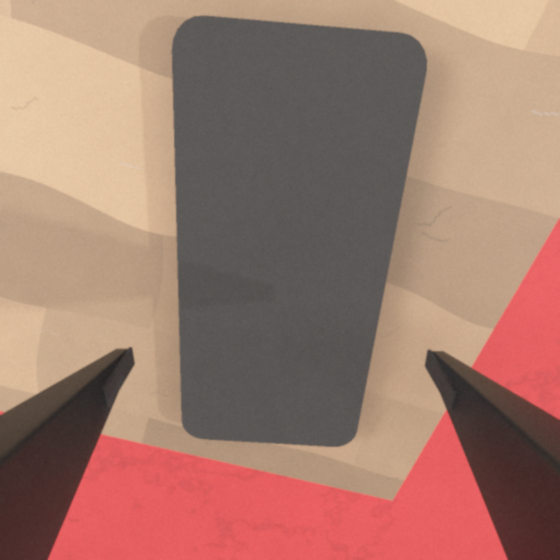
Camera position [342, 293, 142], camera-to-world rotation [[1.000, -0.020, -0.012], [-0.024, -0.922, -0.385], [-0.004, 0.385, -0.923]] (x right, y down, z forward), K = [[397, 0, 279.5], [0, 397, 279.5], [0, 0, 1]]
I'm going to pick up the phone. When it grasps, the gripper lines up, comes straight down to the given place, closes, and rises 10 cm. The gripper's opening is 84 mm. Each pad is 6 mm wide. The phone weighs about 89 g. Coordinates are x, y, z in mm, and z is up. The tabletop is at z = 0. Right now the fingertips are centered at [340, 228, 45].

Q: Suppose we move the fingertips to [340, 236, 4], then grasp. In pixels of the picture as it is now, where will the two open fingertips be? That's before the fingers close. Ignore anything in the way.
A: [169, 275] and [392, 277]

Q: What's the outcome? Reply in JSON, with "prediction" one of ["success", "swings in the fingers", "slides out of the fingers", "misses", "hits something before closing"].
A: {"prediction": "success"}

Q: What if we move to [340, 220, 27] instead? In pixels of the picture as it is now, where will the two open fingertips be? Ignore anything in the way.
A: [156, 344] and [404, 346]

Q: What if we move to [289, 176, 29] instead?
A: [39, 451] and [261, 452]

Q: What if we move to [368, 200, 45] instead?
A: [237, 430] and [504, 432]

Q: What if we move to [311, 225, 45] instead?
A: [39, 366] and [326, 369]

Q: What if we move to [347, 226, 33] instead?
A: [170, 338] and [433, 340]

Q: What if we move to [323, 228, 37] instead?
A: [88, 341] and [360, 343]

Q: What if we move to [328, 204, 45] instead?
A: [108, 422] and [377, 424]
